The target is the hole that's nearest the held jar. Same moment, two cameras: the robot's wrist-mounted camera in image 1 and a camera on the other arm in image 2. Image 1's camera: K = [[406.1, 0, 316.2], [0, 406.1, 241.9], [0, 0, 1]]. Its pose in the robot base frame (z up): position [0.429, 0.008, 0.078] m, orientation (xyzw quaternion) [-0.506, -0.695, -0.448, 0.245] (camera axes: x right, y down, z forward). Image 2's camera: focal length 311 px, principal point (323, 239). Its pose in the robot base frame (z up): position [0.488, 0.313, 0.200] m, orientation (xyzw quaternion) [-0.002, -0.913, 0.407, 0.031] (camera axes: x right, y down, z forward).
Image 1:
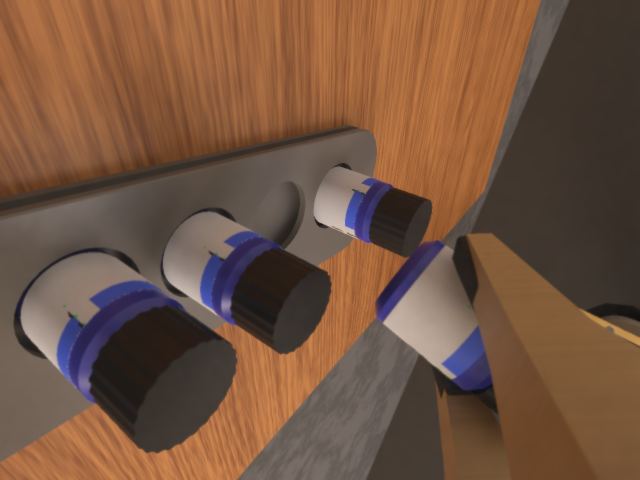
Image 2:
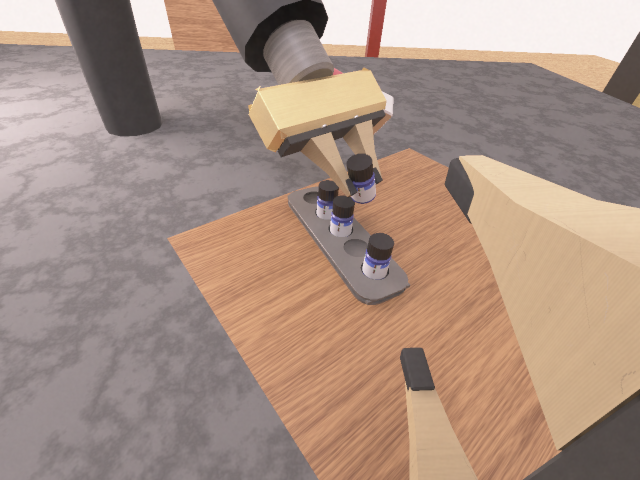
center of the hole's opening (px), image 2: (356, 247)

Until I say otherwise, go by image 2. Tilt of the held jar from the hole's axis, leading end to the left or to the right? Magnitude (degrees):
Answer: 12.0 deg right

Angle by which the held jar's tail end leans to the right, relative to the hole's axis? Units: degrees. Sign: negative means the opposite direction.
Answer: -12.0
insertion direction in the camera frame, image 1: [-0.79, -0.37, 0.48]
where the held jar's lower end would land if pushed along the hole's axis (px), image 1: (248, 203)
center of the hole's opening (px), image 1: (280, 219)
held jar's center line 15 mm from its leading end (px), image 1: (458, 319)
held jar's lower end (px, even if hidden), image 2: (363, 196)

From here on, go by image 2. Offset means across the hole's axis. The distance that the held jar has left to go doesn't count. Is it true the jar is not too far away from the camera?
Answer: No

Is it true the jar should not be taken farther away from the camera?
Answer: Yes
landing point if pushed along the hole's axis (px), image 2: (357, 235)
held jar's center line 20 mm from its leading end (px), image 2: (361, 179)

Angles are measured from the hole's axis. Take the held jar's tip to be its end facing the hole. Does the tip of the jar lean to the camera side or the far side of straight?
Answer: It leans to the far side, by 14.3°.

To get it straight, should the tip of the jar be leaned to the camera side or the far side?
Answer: Lean it 14.3° to the camera side.
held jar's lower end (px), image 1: (399, 273)
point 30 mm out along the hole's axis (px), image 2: (361, 221)
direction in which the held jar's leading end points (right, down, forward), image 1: [-0.75, -0.61, 0.26]
